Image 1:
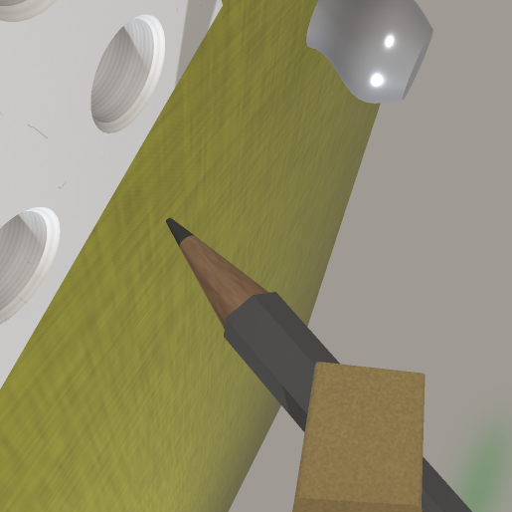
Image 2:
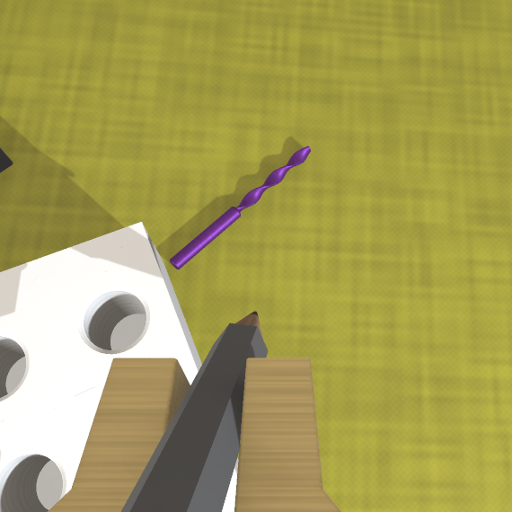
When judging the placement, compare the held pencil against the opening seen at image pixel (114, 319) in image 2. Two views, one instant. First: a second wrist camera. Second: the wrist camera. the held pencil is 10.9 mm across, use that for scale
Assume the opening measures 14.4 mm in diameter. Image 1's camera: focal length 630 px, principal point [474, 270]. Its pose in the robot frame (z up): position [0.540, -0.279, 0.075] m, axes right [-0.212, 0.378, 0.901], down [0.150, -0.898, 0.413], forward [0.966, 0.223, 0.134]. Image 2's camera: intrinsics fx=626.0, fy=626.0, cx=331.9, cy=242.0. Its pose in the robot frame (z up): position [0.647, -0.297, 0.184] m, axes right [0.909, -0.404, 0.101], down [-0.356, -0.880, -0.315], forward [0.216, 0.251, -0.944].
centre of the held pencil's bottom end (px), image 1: [168, 220]
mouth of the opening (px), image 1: [130, 75]
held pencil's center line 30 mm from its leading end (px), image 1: [274, 342]
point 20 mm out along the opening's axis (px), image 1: [274, 142]
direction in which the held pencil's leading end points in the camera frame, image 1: [-0.69, -0.68, 0.24]
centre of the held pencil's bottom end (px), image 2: [255, 313]
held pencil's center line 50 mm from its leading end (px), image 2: [216, 405]
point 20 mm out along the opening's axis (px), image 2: [91, 299]
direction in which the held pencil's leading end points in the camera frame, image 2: [0.00, -0.18, 0.98]
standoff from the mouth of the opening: 3.1 mm
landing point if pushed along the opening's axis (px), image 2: [255, 316]
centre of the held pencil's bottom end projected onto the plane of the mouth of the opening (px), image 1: [151, 212]
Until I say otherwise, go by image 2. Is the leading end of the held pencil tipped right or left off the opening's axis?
right
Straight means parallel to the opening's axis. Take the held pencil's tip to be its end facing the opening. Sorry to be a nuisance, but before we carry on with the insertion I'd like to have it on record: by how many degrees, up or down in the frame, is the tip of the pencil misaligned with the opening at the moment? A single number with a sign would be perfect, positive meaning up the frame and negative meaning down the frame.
+28.7°
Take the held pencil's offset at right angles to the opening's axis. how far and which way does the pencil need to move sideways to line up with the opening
32.8 mm left
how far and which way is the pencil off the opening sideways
32.8 mm right
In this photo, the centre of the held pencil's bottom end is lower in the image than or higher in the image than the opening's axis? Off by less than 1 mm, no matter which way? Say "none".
higher
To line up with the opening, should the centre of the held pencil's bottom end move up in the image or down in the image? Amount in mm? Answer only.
down, 1.4 mm
